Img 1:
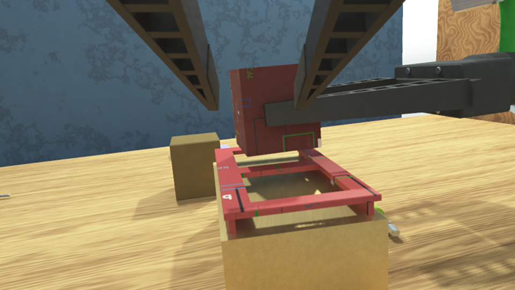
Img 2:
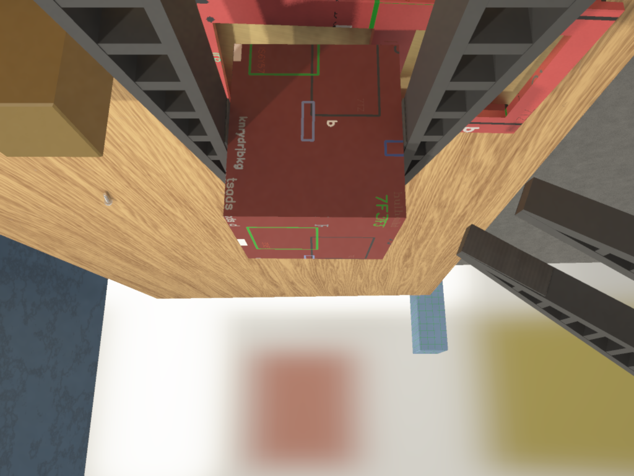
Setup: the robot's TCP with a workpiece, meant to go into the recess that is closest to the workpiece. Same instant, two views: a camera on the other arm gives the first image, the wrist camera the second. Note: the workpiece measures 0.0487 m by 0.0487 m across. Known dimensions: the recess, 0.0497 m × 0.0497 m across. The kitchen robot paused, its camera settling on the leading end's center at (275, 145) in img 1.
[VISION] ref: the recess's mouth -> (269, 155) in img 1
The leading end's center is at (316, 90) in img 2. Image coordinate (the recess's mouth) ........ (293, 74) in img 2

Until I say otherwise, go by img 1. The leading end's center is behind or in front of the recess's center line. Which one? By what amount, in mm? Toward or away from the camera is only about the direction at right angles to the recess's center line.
7 mm in front
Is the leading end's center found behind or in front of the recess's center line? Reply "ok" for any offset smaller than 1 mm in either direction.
in front
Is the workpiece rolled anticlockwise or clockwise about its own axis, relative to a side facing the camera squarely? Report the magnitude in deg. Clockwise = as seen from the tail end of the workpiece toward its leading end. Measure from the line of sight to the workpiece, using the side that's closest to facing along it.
13.5° anticlockwise
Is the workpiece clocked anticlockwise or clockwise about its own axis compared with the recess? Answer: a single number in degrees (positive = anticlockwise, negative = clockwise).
+3.1
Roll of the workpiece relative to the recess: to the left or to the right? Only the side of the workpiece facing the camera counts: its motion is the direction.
right
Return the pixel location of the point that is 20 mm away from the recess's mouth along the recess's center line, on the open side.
(267, 127)
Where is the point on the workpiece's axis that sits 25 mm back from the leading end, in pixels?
(272, 109)
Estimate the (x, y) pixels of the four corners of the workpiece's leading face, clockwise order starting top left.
(236, 143), (298, 135), (321, 147), (247, 157)
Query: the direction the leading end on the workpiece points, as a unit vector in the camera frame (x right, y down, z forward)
[0.09, 0.98, 0.20]
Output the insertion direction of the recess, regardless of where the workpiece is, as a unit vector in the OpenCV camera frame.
[0.07, 0.98, 0.21]
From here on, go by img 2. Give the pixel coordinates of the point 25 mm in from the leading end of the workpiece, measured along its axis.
(315, 157)
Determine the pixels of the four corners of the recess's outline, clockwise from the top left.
(212, 22), (375, 28), (354, 113), (231, 110)
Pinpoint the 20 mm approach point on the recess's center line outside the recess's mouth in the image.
(293, 125)
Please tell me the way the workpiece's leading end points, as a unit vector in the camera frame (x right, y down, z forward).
[0.01, -0.96, 0.27]
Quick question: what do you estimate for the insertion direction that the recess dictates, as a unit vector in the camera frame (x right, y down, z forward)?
[0.00, -0.96, 0.28]
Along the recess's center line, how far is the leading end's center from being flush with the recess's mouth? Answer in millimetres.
9 mm
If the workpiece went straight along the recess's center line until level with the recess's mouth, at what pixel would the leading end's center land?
(316, 69)
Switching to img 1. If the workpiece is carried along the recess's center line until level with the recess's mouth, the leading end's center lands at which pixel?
(276, 156)
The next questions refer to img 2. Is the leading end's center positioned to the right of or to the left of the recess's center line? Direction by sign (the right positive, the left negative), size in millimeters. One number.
+8
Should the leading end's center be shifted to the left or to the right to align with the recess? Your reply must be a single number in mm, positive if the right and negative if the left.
-8
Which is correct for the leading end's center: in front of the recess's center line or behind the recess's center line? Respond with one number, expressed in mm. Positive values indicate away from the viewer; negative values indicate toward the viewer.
-3
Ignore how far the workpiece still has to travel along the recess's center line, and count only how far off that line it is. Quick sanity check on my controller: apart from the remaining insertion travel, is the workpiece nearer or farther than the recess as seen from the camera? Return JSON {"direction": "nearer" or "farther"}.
{"direction": "nearer"}
